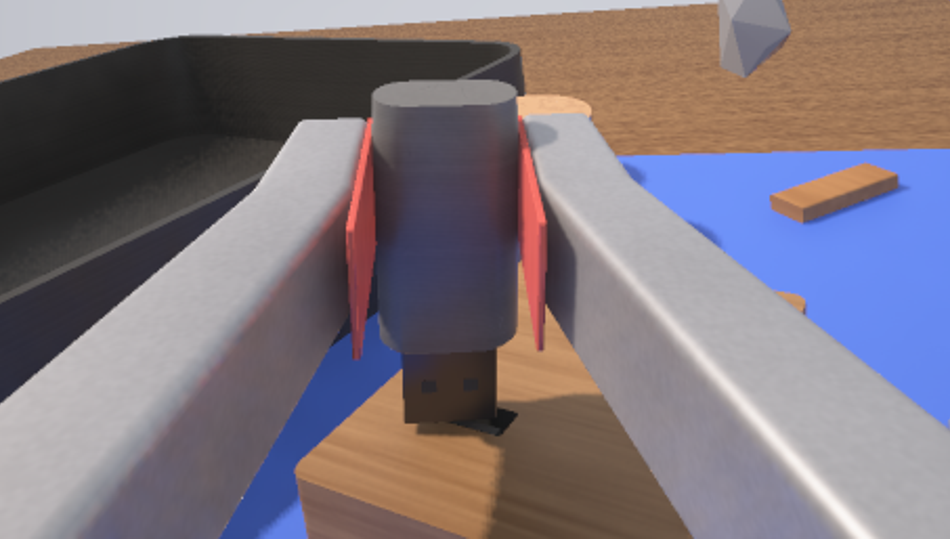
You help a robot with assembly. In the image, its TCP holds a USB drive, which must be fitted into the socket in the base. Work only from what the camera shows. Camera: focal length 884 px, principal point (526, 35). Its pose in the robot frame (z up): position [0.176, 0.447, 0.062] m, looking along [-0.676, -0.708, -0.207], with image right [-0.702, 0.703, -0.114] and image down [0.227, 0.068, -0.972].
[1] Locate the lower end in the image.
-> (450, 410)

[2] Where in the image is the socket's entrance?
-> (469, 414)

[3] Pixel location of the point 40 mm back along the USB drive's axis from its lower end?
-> (445, 130)

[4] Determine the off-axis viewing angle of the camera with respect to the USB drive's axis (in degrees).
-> 50°

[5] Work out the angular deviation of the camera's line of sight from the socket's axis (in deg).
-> 56°

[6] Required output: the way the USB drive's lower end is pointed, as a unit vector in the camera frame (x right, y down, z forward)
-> [-0.01, 0.96, 0.29]

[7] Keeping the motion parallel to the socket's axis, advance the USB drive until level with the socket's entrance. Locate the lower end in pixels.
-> (451, 417)

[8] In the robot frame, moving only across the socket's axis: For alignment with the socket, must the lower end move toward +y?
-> yes

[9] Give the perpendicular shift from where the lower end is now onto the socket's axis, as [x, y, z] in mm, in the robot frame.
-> [-2.0, 1.5, 0.0]

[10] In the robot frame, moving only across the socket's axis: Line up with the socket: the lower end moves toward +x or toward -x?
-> -x

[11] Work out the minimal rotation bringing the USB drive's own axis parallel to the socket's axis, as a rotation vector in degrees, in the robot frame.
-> [8, 2, 0]

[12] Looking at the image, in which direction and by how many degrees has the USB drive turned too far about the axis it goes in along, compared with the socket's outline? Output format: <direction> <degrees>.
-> counterclockwise 35

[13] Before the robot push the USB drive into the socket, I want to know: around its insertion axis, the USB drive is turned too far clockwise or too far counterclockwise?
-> Too far counterclockwise

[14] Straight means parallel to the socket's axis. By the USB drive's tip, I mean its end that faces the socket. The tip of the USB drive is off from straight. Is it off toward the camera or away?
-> away

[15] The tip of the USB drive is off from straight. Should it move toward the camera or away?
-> toward

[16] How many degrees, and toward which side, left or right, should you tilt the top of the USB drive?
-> 6 degrees, left

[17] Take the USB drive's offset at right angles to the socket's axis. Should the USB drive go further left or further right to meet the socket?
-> right

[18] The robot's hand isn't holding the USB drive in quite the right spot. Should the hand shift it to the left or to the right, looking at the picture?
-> It should shift it to the right.
